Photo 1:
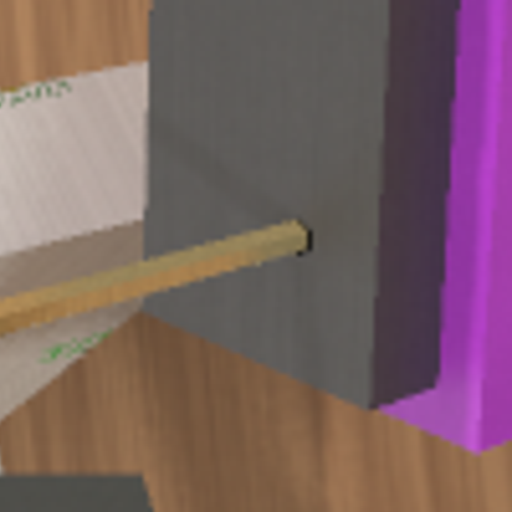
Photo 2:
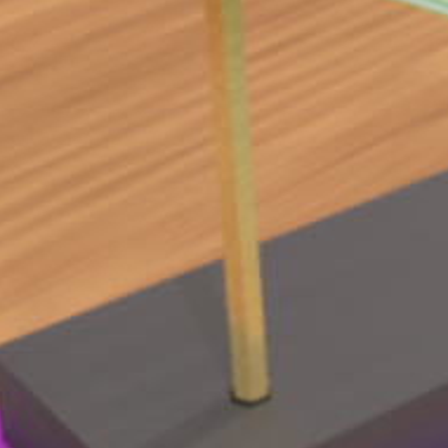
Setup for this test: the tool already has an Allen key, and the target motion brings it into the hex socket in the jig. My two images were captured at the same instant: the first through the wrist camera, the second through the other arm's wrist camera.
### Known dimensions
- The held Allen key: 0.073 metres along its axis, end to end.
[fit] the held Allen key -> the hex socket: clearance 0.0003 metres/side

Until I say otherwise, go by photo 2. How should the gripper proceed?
It's lined up and straight, so push it straight in.

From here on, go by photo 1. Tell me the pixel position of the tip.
[297, 235]

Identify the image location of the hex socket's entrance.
[298, 237]

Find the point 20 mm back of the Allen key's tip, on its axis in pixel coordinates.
[151, 276]

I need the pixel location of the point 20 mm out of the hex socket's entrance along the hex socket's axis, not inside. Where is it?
[152, 277]

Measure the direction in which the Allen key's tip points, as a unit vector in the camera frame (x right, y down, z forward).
[0.82, -0.11, 0.57]

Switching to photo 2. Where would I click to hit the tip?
[251, 392]

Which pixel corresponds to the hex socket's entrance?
[250, 394]

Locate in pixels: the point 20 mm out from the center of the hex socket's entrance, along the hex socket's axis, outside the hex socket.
[235, 200]

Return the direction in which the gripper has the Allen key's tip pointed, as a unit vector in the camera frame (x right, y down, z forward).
[0.02, 0.92, 0.39]

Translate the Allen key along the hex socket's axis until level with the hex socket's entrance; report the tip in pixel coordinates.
[251, 393]

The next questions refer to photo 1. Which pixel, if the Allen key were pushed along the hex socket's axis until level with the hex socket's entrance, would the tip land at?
[298, 235]
